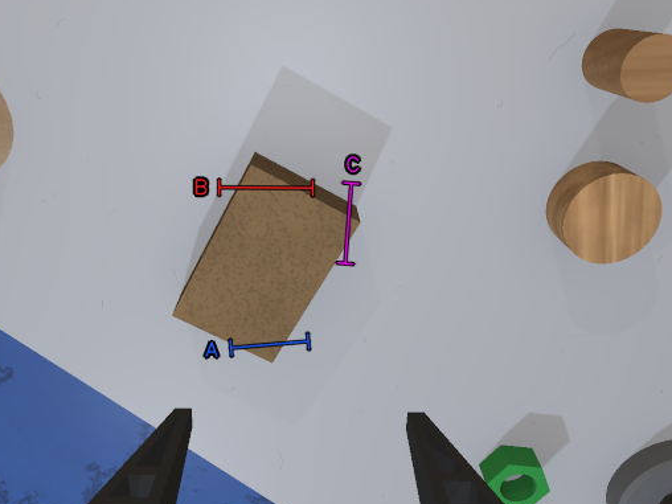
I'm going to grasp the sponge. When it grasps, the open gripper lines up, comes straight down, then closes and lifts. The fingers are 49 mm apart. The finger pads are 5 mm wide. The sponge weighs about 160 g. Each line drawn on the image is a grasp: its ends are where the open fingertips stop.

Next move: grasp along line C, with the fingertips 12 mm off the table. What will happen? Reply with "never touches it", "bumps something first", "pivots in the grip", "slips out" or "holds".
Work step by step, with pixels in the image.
Open fingertips: [345, 263] and [351, 183]
Way in: clear.
The fingers overlap it by 17 mm from their tips.
They meet a corner or a slope.
That's too steep for friction to hold.
Answer: slips out
